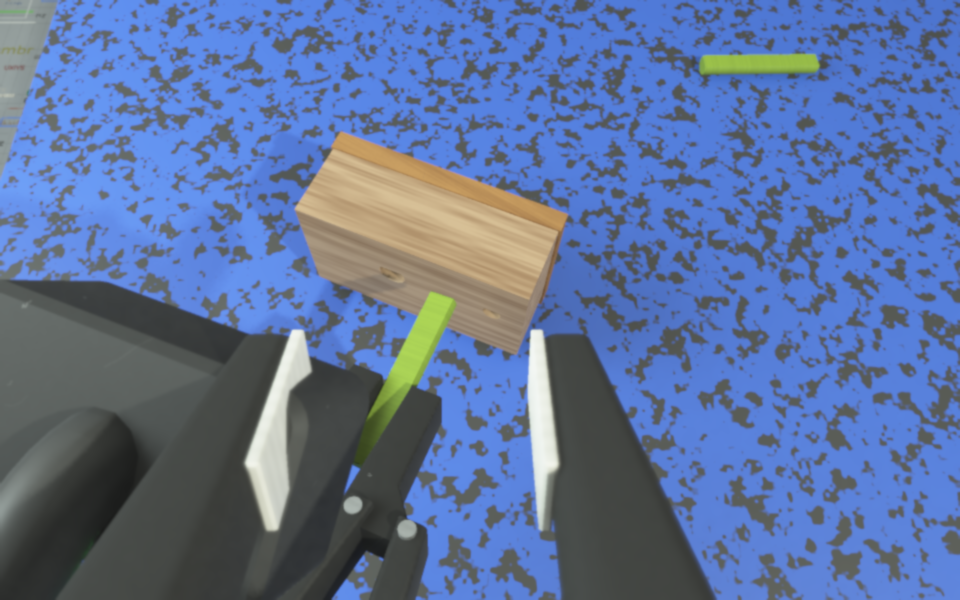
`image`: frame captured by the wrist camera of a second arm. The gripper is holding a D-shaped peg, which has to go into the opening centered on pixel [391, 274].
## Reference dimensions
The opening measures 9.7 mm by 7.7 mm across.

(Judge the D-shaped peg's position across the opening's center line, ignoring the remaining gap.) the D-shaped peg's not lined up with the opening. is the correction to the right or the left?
to the left
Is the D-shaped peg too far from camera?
No
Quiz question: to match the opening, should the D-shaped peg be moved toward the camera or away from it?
Away from it
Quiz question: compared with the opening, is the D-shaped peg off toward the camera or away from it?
Toward it
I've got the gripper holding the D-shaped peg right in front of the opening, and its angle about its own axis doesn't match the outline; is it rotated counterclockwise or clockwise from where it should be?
It's rotated 7° counterclockwise from where it should be.
